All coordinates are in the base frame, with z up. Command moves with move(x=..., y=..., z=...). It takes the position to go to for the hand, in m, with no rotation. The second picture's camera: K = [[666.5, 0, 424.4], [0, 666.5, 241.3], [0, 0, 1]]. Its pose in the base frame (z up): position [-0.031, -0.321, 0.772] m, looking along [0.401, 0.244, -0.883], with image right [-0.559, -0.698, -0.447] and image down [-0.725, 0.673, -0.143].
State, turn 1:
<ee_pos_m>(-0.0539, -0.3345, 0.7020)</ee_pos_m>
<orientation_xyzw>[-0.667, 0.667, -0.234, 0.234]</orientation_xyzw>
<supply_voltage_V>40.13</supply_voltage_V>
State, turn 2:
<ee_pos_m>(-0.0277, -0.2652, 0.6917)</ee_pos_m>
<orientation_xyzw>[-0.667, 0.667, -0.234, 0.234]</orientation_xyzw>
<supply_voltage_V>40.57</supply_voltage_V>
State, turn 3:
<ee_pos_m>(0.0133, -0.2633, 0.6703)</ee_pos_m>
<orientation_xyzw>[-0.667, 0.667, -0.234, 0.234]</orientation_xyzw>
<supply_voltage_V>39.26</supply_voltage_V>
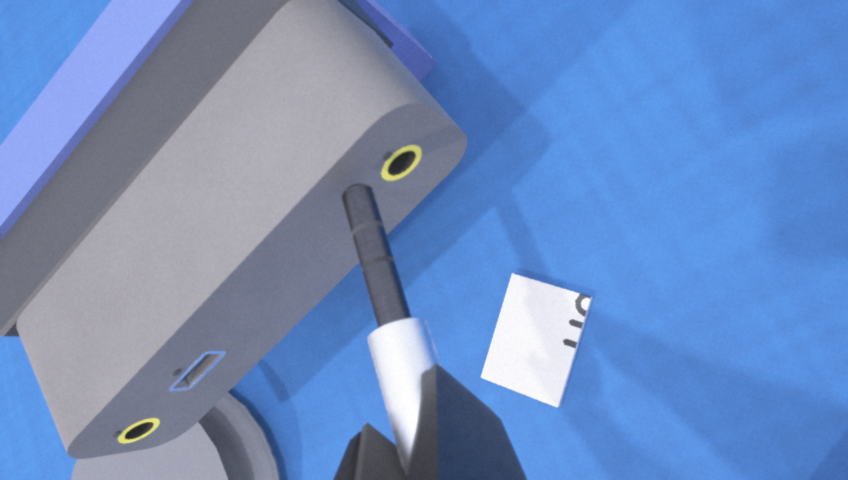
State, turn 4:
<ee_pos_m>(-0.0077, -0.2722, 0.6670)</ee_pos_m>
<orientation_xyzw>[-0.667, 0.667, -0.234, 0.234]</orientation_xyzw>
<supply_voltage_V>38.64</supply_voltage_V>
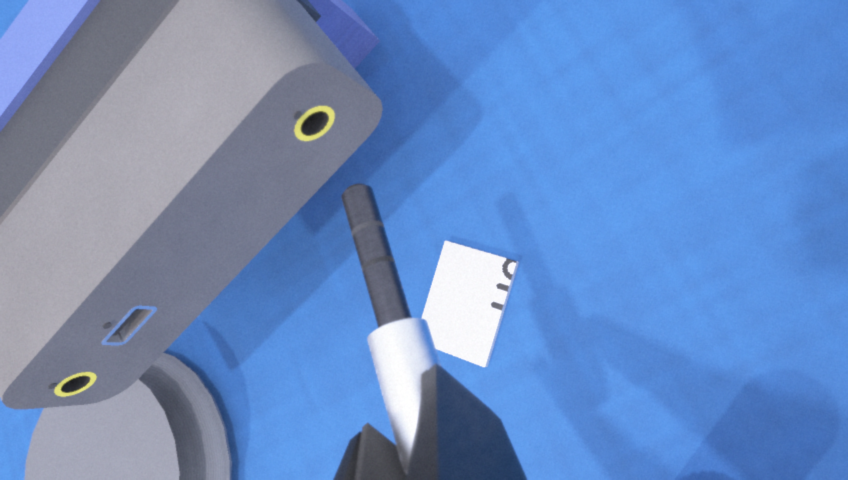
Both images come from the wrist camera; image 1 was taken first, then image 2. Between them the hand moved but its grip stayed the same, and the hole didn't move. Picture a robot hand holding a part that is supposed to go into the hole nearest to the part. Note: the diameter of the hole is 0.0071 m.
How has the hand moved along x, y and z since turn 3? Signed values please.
(-0.0210, -0.0089, -0.0033)
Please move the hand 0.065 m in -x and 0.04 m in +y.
move(x=-0.0727, y=-0.2322, z=0.6670)
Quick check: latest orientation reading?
[-0.667, 0.667, -0.234, 0.234]
